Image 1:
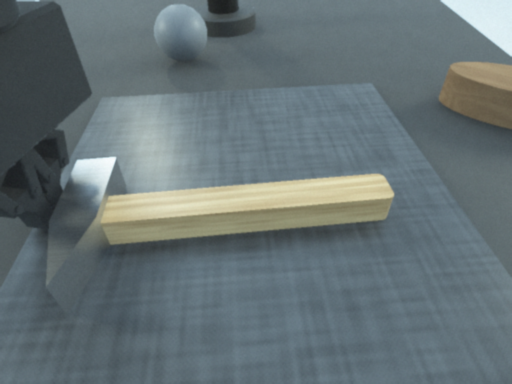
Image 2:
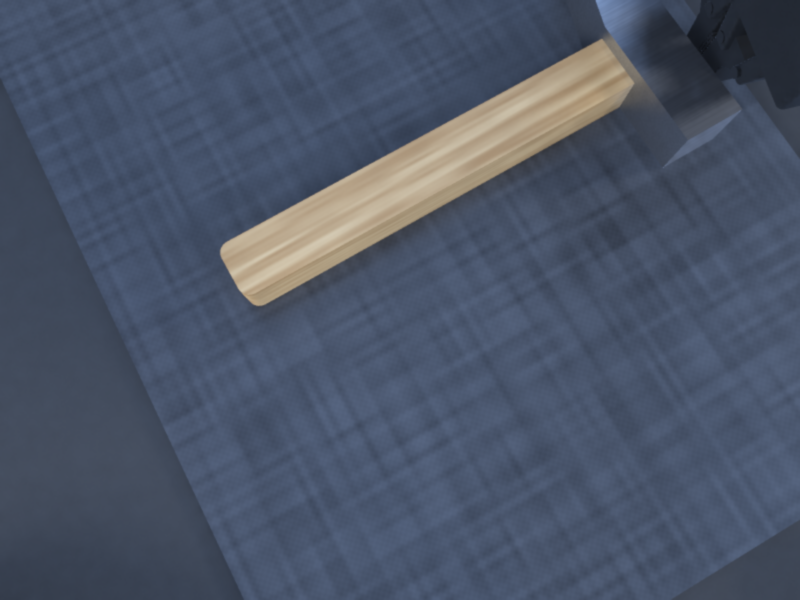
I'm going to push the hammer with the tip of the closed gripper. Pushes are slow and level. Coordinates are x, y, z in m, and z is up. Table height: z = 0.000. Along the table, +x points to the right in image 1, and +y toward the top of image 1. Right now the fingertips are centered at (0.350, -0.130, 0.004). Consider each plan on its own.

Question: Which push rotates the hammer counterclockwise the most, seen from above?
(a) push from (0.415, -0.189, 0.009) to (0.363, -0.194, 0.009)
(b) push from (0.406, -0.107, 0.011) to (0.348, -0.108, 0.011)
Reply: (b)
